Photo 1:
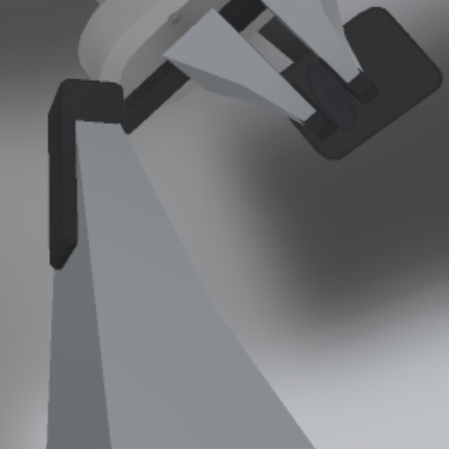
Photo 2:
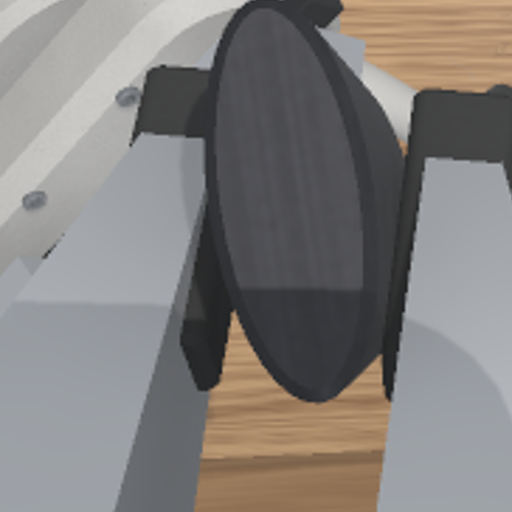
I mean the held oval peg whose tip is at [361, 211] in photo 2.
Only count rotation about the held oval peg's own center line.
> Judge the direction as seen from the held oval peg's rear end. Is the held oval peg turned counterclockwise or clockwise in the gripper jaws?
counterclockwise
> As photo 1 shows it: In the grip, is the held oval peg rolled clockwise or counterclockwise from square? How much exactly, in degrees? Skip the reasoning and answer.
clockwise, 14°
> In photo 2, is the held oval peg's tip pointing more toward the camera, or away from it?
away
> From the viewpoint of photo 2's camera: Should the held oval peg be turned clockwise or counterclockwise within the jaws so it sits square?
clockwise
